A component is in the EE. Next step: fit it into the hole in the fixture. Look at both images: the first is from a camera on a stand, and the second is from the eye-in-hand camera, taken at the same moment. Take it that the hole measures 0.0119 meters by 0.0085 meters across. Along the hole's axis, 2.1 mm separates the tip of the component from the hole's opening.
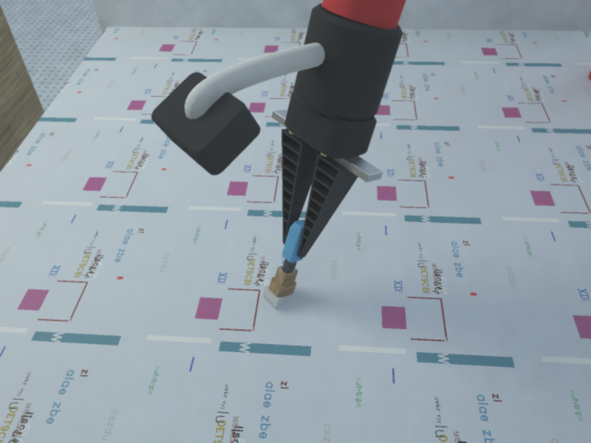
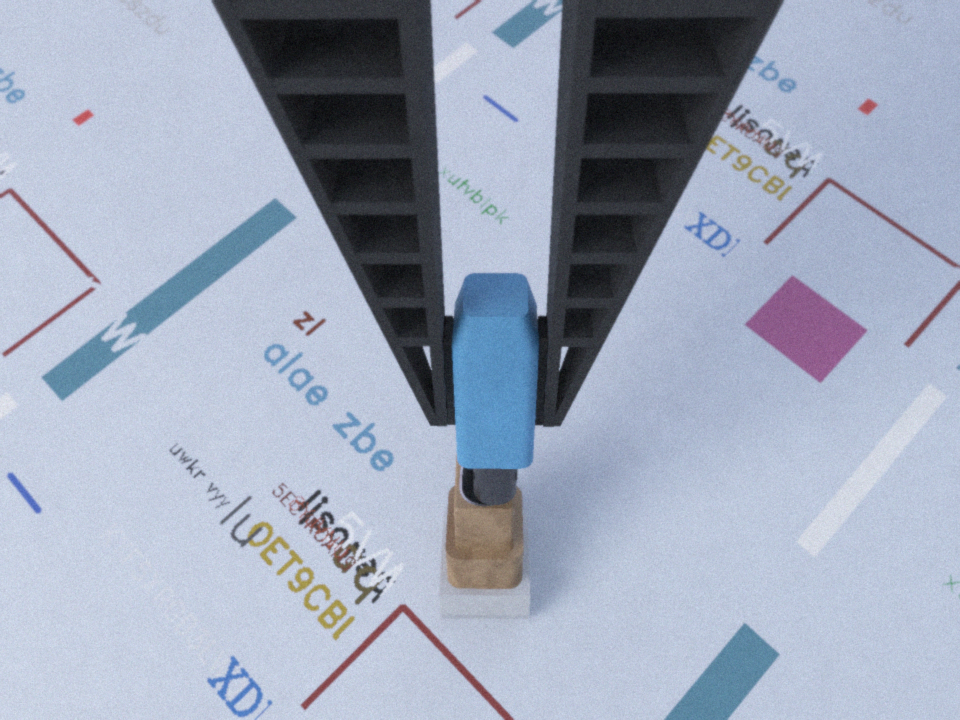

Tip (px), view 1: (288, 268)
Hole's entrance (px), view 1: (288, 268)
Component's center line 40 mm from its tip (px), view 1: (301, 228)
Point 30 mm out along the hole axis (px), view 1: (297, 238)
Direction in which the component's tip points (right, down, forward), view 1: [-0.27, 0.84, 0.48]
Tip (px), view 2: (495, 481)
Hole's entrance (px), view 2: (484, 479)
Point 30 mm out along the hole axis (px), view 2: (483, 364)
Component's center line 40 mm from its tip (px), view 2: (495, 316)
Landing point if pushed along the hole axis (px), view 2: (495, 488)
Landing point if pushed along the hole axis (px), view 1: (287, 270)
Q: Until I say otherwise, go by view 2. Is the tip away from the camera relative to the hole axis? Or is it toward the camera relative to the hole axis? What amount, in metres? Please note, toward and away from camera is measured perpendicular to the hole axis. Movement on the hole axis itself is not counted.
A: Toward, 0.0022 m
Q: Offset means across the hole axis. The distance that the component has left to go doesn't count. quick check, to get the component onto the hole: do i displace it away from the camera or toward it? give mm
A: away from the camera, 2.2 mm
